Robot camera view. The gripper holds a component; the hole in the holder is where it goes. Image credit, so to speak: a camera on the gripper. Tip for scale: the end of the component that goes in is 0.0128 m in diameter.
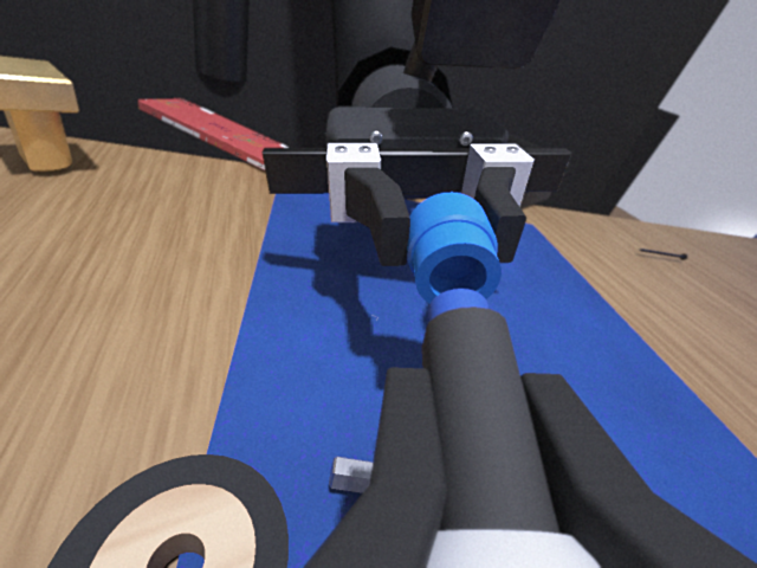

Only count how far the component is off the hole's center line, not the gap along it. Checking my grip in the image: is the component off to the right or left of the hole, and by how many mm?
Left, 1.5 mm
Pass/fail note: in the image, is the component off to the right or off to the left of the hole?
Off to the left
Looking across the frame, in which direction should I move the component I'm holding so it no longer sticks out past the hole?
To the right.
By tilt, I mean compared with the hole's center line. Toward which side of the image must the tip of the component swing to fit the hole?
Left
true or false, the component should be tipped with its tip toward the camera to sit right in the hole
false
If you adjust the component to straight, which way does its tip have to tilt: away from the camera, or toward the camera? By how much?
Away from the camera, 10 degrees
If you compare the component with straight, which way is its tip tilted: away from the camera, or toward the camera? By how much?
Toward the camera, 10 degrees
